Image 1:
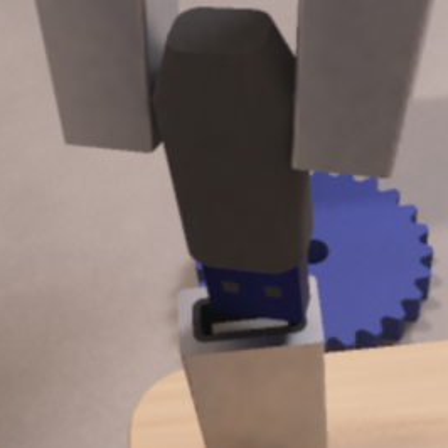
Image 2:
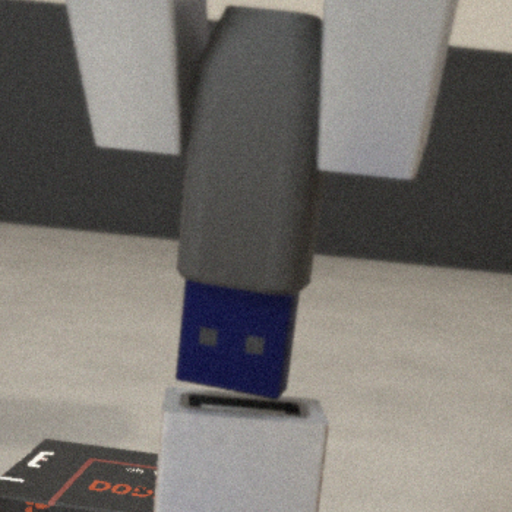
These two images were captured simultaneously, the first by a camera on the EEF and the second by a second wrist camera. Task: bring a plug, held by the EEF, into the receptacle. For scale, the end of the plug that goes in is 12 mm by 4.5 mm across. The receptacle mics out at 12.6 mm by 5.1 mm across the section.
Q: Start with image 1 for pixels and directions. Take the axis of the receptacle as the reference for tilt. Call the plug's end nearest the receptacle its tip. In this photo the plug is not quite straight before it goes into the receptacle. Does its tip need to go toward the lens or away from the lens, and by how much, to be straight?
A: Away from the lens, 2.9°

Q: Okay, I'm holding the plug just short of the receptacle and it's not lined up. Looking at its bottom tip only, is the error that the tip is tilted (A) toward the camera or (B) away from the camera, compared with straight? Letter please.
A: A

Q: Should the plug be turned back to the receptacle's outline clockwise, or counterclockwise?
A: counterclockwise

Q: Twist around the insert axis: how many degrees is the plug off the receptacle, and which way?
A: 17.6°, clockwise

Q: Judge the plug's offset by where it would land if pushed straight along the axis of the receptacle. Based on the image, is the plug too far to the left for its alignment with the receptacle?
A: No

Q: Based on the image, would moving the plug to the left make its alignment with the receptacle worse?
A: No
